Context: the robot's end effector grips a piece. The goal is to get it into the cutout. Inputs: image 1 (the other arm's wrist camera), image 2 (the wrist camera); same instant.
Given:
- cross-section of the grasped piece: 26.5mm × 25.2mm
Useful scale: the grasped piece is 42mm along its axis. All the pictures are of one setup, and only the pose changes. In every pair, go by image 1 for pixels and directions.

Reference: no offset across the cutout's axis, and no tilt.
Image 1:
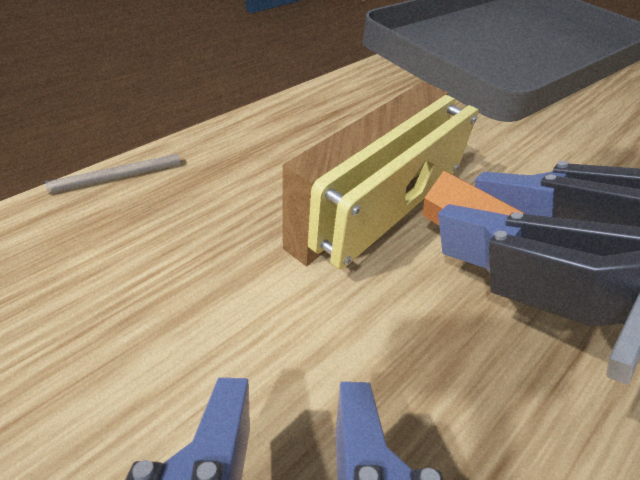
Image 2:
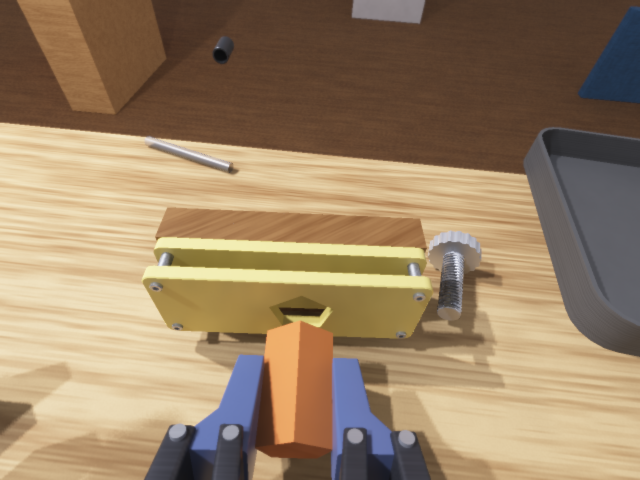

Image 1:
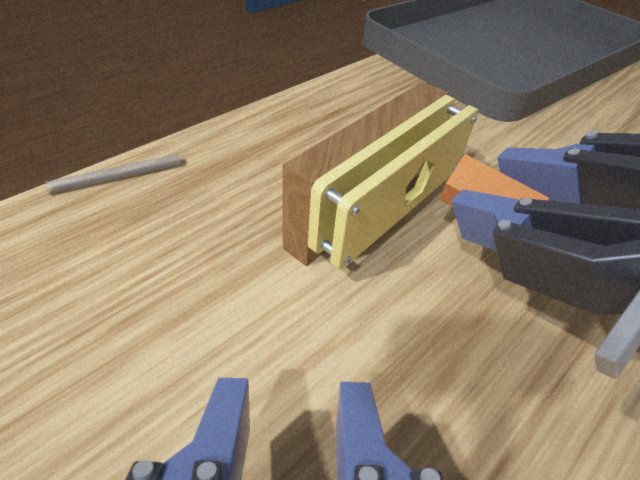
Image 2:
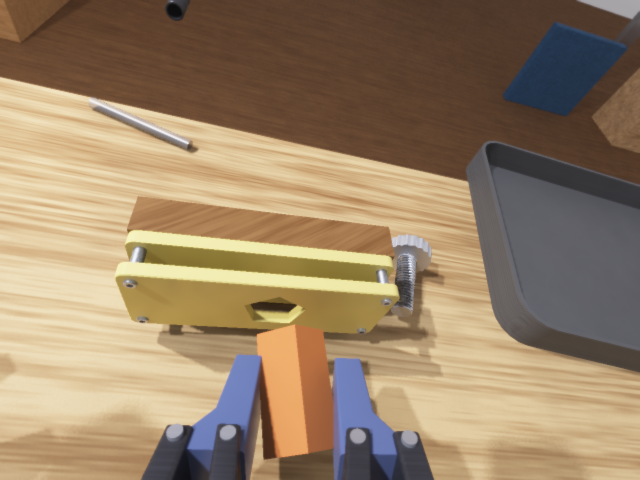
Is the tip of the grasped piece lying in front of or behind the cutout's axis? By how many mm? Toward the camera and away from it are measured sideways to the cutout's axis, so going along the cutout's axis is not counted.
3 mm in front

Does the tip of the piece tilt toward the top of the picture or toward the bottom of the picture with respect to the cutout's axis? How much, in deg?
0°

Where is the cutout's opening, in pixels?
[418, 182]

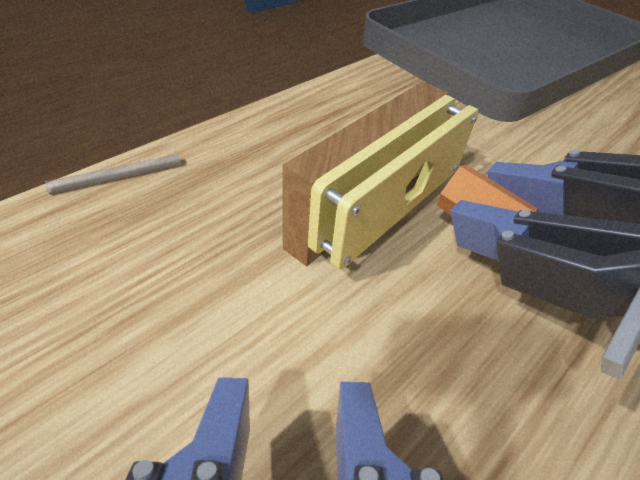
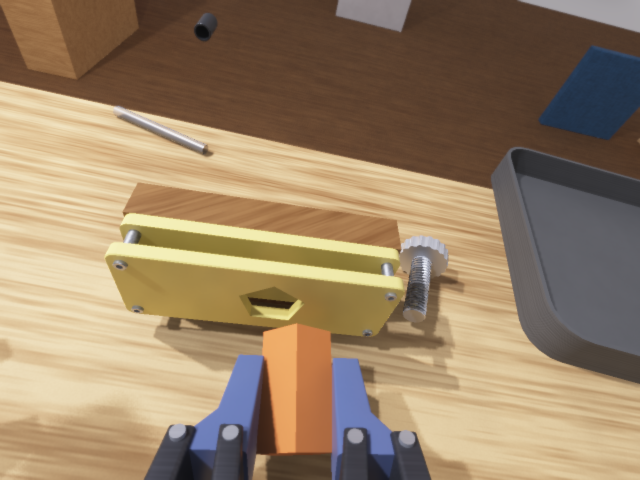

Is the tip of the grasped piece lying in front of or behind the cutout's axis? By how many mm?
9 mm behind

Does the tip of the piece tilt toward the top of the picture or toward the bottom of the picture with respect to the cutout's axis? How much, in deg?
4° up

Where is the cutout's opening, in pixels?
[418, 182]

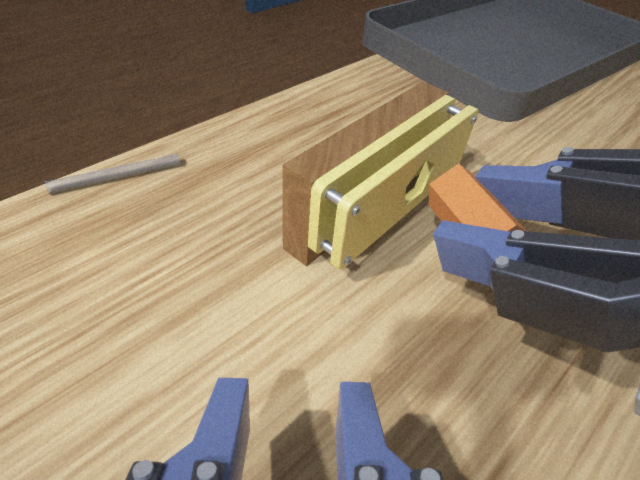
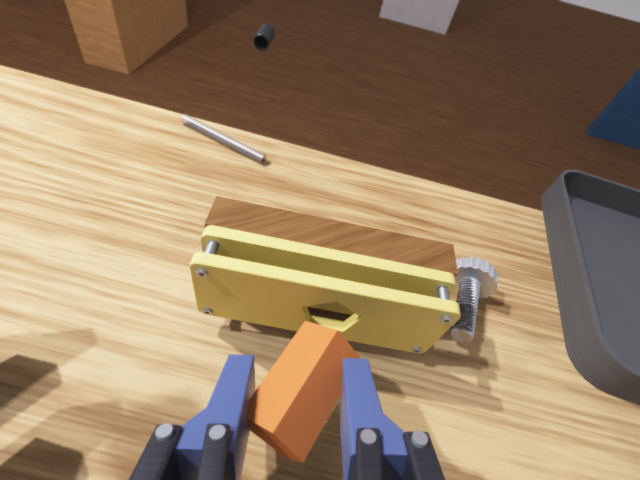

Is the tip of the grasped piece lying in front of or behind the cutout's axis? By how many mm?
5 mm in front

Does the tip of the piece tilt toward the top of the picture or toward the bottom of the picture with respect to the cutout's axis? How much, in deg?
17° up

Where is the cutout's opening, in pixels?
[418, 182]

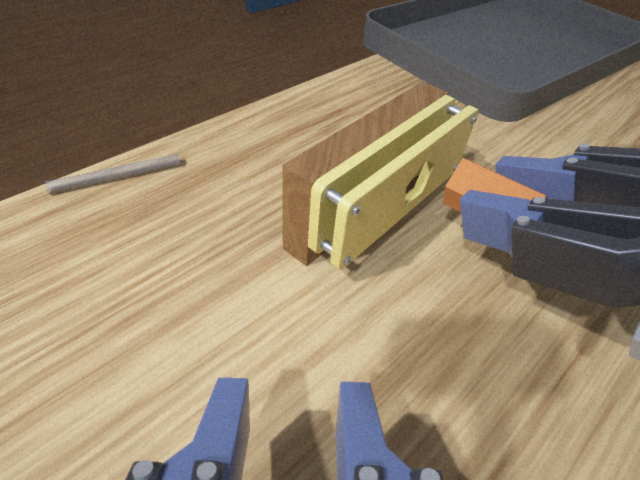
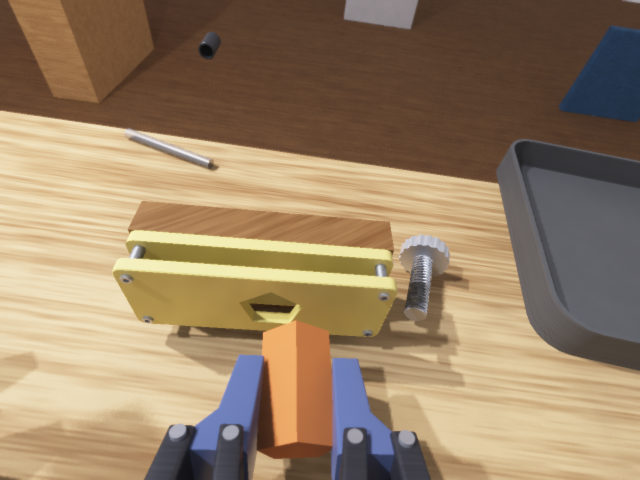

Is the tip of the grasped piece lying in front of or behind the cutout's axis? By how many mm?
7 mm behind

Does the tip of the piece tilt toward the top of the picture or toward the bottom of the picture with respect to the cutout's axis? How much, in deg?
2° down

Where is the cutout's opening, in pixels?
[418, 182]
